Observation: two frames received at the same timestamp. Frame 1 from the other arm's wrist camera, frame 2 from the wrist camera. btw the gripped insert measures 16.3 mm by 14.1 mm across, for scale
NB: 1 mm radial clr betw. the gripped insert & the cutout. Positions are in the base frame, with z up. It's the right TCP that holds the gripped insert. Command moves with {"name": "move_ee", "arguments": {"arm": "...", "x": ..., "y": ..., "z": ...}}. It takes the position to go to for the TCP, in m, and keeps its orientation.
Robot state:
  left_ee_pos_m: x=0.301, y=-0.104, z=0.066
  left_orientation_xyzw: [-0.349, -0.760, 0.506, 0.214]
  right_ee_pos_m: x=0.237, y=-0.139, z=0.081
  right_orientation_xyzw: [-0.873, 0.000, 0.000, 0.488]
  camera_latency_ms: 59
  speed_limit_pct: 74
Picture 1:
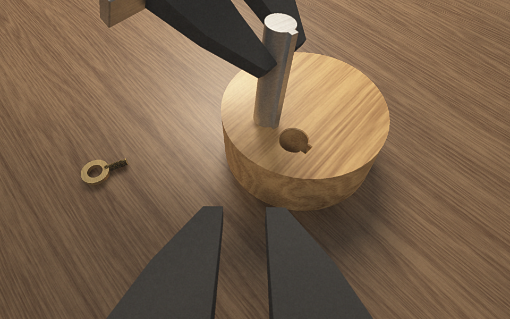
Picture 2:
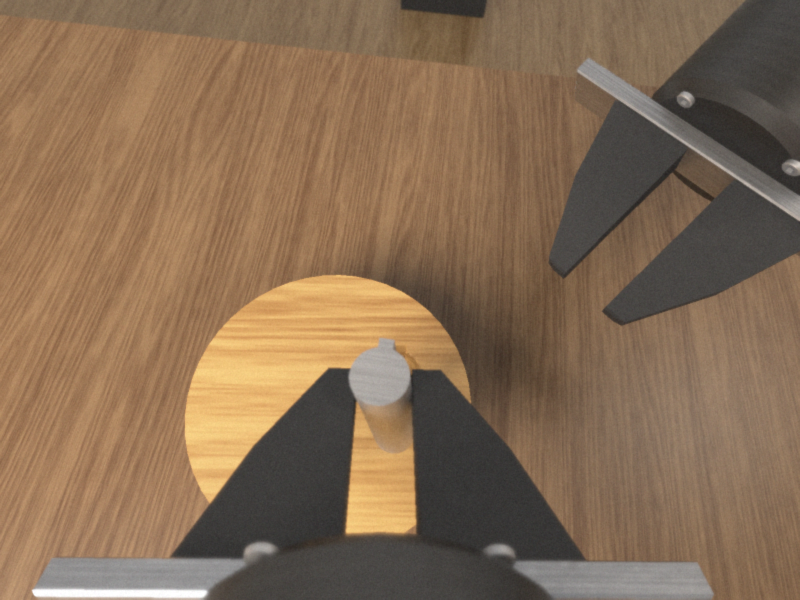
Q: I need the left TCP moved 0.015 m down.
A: {"name": "move_ee", "arguments": {"arm": "left", "x": 0.301, "y": -0.104, "z": 0.051}}
